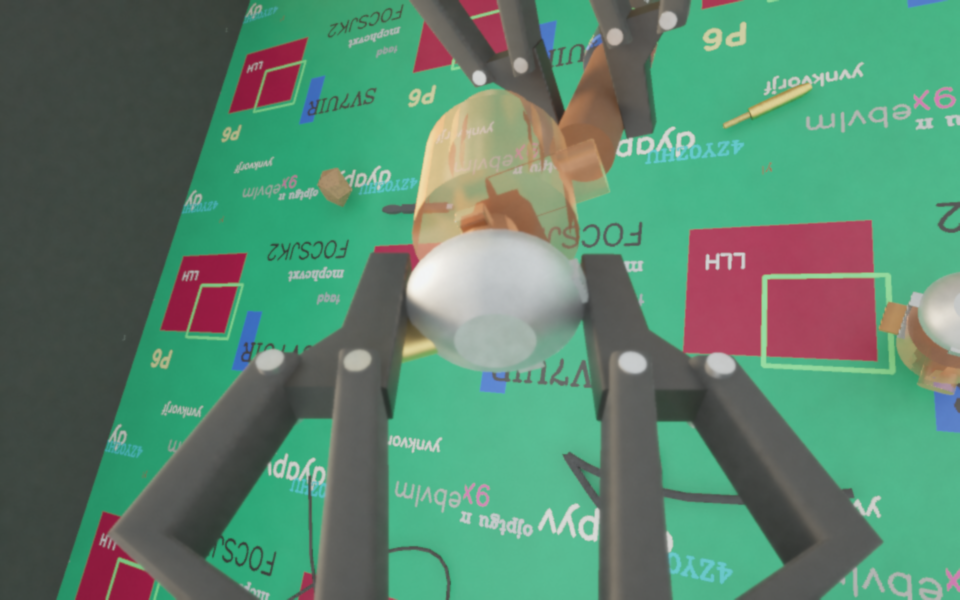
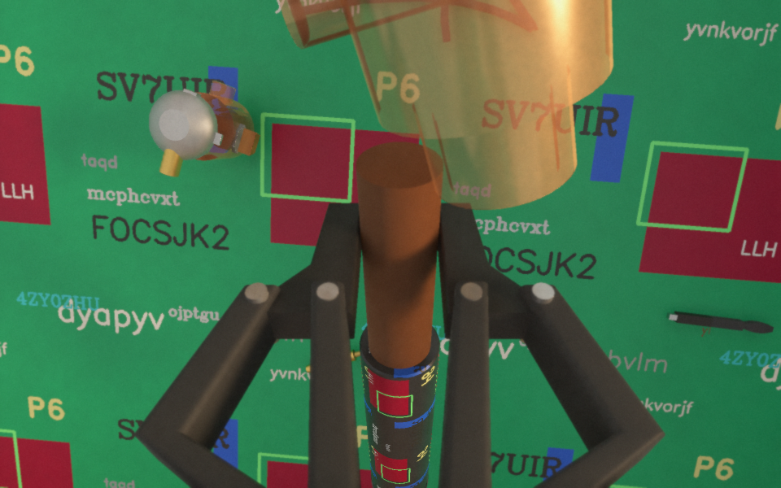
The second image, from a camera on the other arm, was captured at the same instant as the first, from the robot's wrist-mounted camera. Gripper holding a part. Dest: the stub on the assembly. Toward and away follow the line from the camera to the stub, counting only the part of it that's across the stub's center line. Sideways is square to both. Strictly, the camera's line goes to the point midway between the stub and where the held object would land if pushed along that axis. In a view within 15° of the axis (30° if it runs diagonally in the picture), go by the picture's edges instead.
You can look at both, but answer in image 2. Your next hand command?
Tilt the part's tail end 17° to the right and 4° nearer to the camera, pivoting on its leading end. Move the part 22 mm to the left and 15 mm further from the camera. Then guide it straight on.
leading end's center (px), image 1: [496, 131]
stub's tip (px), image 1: [581, 153]
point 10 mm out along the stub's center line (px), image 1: [575, 170]
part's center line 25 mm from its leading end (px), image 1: [496, 178]
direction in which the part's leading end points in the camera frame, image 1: [0.01, -0.70, 0.71]
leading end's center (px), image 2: [502, 171]
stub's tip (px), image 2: [399, 163]
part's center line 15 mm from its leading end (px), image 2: [489, 96]
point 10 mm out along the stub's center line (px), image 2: [399, 123]
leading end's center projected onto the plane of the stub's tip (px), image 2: [496, 208]
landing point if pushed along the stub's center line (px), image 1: [505, 118]
